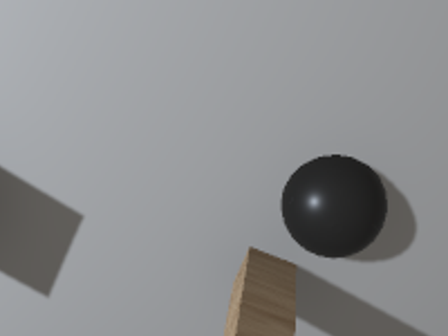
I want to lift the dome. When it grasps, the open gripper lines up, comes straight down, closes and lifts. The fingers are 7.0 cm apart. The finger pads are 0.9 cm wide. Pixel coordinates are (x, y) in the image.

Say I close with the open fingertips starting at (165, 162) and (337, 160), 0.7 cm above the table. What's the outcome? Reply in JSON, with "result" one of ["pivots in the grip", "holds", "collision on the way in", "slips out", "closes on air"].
{"result": "collision on the way in"}
